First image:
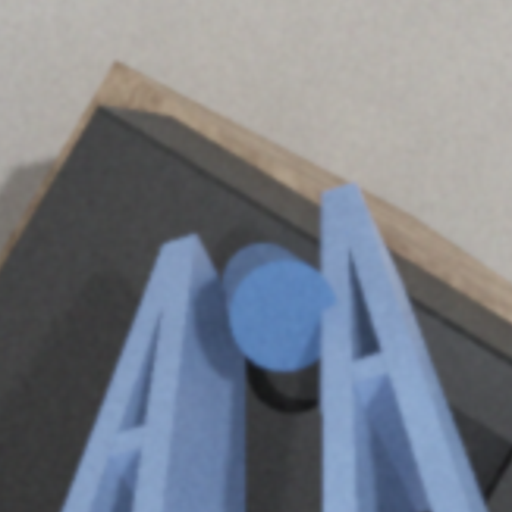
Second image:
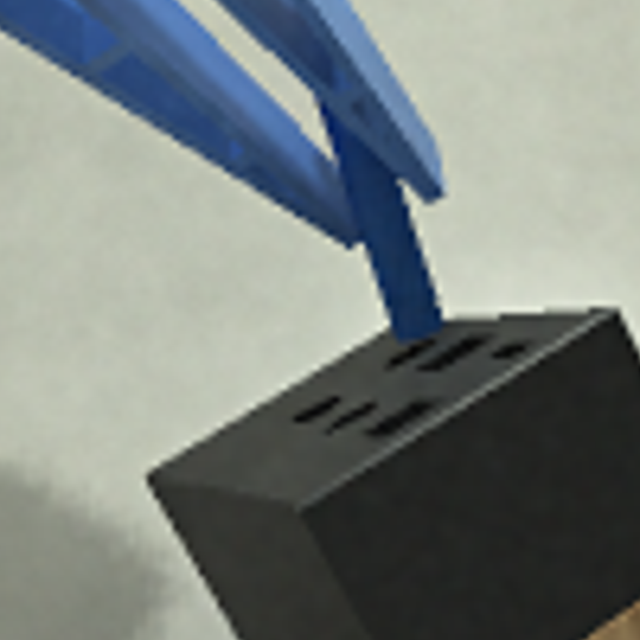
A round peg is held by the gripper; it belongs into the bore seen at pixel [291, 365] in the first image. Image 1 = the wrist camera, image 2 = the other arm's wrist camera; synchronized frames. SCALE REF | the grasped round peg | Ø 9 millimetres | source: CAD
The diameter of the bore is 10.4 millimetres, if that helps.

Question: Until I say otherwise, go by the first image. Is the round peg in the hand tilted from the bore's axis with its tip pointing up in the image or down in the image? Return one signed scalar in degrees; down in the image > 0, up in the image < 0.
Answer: 0.6

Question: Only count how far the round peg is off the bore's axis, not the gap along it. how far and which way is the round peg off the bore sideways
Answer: 3 mm left

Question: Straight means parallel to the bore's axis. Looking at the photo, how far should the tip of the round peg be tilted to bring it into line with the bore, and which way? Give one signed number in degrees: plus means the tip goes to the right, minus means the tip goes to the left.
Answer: 11.5°

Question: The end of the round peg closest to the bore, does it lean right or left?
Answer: It leans left.

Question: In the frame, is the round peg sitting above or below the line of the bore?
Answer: Above

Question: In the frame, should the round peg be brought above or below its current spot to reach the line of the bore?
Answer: Below
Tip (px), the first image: (263, 284)
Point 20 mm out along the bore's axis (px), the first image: (261, 390)
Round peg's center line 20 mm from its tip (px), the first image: (272, 296)
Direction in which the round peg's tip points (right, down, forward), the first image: [-0.05, 0.11, 0.99]
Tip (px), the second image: (420, 331)
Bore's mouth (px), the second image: (409, 353)
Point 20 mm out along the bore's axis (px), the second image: (353, 246)
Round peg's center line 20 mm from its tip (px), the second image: (384, 221)
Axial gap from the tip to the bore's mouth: 1 mm
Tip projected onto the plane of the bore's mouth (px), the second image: (423, 336)
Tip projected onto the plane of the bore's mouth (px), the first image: (265, 284)
